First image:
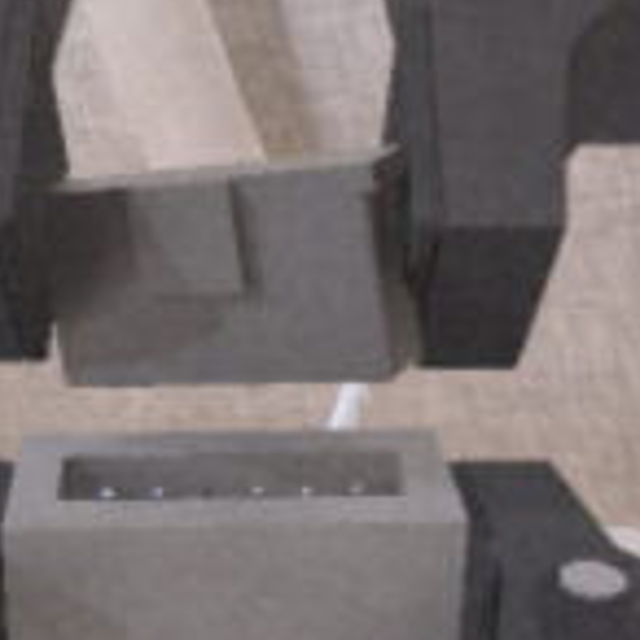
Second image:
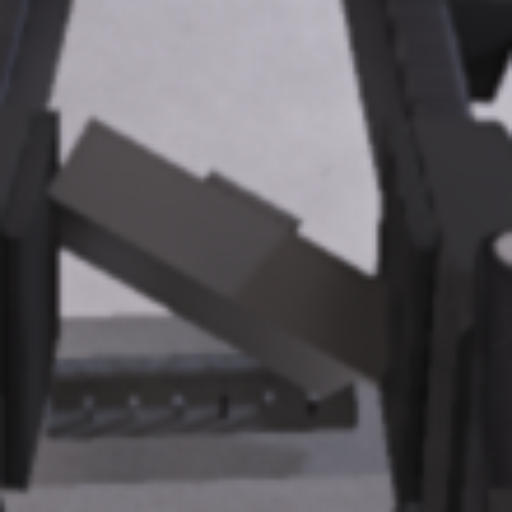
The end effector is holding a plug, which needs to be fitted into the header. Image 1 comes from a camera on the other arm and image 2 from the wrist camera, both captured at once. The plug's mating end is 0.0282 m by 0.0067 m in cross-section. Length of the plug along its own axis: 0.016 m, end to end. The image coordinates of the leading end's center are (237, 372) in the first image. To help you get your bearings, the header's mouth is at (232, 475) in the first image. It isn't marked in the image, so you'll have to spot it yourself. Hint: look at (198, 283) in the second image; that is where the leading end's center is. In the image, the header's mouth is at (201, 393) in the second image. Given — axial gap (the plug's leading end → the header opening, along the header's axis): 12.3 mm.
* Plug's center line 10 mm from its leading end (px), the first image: (216, 246)
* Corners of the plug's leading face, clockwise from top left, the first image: (62, 389), (106, 363), (425, 354), (395, 383)
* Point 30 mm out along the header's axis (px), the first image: (234, 133)
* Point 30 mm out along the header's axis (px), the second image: (202, 263)
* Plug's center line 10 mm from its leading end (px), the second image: (218, 261)
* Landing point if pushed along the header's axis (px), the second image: (198, 334)
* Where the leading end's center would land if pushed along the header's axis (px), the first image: (237, 510)
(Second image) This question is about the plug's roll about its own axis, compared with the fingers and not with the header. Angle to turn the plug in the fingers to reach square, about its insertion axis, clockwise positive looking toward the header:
-25°
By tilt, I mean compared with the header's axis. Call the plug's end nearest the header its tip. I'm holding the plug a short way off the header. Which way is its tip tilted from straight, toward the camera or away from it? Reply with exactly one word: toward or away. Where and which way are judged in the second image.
away
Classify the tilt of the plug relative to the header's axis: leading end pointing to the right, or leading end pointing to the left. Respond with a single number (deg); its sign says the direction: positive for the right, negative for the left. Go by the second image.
-9
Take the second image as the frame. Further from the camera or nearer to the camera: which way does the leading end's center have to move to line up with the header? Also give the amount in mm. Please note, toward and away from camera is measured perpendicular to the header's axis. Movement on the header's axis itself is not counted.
5.4 mm nearer
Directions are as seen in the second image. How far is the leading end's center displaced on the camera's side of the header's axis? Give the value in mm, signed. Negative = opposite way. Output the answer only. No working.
-5.4
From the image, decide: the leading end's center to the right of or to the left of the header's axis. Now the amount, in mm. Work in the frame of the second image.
0.3 mm left
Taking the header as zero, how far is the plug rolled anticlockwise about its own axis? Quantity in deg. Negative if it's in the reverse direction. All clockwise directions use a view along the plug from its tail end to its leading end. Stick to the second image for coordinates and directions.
-28
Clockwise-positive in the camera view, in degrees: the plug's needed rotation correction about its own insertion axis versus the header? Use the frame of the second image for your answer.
-28°
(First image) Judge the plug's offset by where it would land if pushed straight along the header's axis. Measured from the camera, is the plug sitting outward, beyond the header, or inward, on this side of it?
Inward
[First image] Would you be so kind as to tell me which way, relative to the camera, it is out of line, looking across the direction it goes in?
Toward the camera
